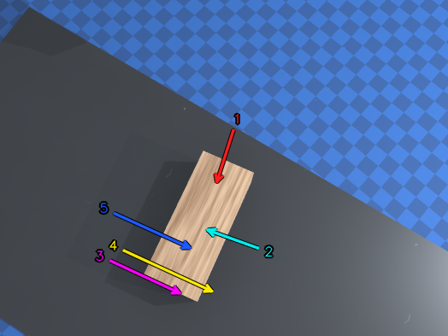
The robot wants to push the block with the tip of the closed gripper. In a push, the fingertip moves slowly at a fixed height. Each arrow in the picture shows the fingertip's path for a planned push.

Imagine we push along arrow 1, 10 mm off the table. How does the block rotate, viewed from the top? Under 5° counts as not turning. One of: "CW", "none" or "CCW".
none
